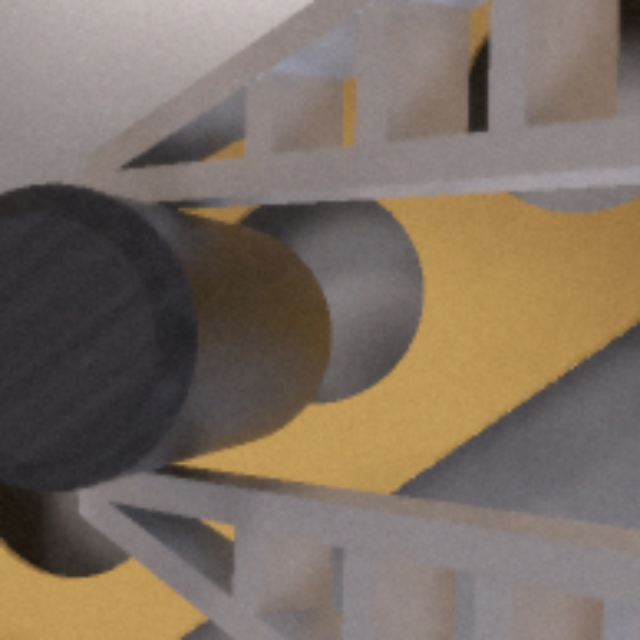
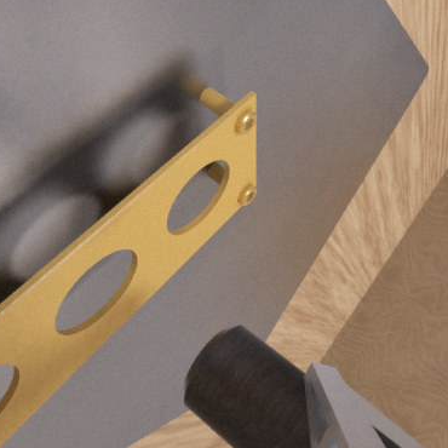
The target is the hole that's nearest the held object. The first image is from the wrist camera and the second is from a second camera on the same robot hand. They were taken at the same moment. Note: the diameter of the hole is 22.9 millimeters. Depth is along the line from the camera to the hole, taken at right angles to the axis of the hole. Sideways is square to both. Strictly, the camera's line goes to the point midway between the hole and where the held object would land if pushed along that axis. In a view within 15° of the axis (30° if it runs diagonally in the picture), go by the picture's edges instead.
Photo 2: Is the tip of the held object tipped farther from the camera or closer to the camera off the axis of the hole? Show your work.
If it were straight, the held object would be seen about 75° from end-on
It's seen about 72° from end-on
Its back end leans 75 - 72 = 3° closer to the camera, so its tip points farther from the camera
=> farther
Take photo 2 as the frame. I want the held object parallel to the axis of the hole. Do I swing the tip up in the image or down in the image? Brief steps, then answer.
Tip at (209, 359)
20 mm back along its center line: (284, 421)
If it were straight, that would be at (283, 425)
The difference has a component of 3.4 px up in the image
At about 5.64 px/mm, that's 3.4 / 5.64 = 0.6 mm
Its back end leans asin(0.6 / 20) = 2° that way, so its tip points down in the image
=> up
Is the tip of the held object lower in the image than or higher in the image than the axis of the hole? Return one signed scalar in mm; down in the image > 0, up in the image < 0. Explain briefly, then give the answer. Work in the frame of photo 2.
Tip at (209, 359), hole at (98, 291)
Gap along the axis ≈ 31.4 mm
Pushed straight in, it lands at (108, 269)
Its miss has a component of 22.8 px up in the image
Scale that way ≈ 4.84 px/mm
Offset = 22.8 / 4.84 = 4.7 mm
=> -4.7
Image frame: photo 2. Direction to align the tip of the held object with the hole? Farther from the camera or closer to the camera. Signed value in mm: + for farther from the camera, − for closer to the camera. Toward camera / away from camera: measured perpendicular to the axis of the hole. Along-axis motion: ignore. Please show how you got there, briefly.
Photo 2: tip at (209, 359), hole at (98, 291)
Photo 1: tip at (228, 335), hole at (312, 293)
Let g be the gap along the axis, d the offset away from photo 2's camera, and s the offset downward in photo 2
s ≈ -4.7 mm
In photo 2 it looks 26.5 mm out along the axis: 0.9 g + 0.44 d + 0.01 s = 26.5
In photo 1 it looks 5.4 mm out along the axis: 0.23 g + 0.9 d - 0.37 s = 5.4
Solving: g = 31.4 mm, d = -4.0 mm
=> +4.0
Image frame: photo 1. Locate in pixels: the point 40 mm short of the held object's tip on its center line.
(71, 337)
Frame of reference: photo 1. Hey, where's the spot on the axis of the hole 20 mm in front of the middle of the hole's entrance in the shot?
(265, 275)
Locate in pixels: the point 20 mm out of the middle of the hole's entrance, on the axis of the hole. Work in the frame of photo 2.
(159, 347)
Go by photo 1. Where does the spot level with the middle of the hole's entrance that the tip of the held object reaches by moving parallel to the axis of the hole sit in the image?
(309, 353)
